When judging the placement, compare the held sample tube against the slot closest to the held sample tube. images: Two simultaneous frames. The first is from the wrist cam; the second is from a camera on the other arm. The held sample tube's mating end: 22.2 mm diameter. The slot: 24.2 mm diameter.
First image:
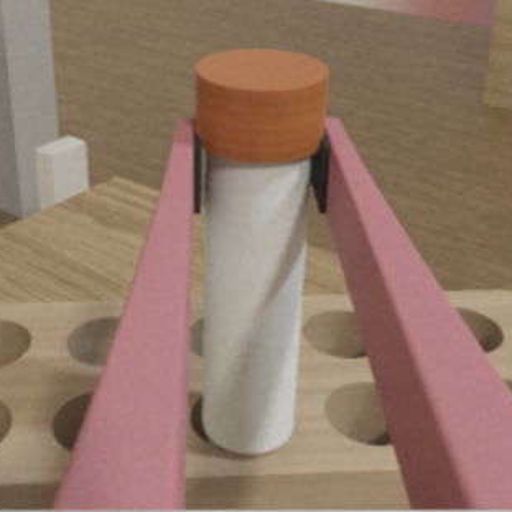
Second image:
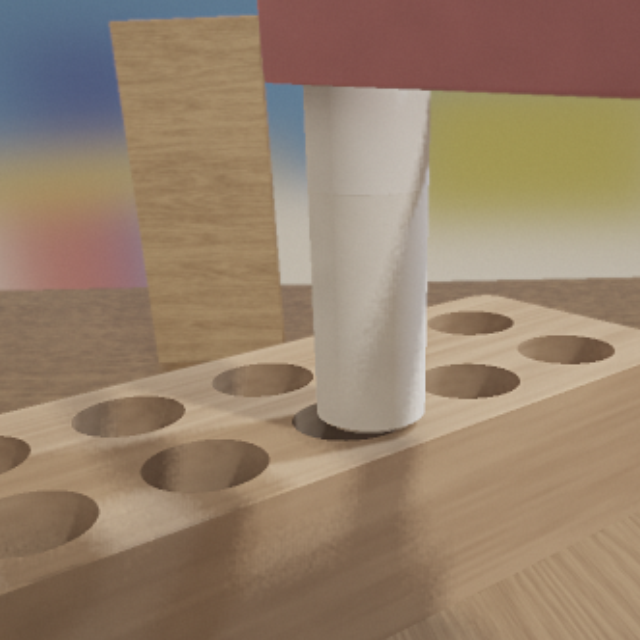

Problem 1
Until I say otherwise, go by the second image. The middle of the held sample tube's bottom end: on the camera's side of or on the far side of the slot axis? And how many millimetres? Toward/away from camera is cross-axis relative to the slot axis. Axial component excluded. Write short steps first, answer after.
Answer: The second image: lower end at [370, 413], slot at [349, 418]
The first image: lower end at [247, 423], slot at [237, 416]
Let g be the gap along the axis, d the offset away from the second image's camera, and s the offset to the right in the second image
s ≈ 4.4 mm
In the second image it looks 0.7 mm out along the axis: 0.93 g + 0.37 d = 0.7
In the first image it looks 2.5 mm across the axis (right is positive): 0.52 d + 0.85 s = 2.5
Solving: g = 1.7 mm, d = -2.4 mm
Answer: camera's side, 2.4 mm
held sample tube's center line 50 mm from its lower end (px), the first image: [254, 247]
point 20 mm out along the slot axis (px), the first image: [238, 351]
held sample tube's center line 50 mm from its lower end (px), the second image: [367, 158]
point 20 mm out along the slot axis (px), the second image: [345, 325]
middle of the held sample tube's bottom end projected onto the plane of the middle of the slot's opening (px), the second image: [371, 421]
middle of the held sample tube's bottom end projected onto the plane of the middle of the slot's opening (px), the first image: [247, 429]
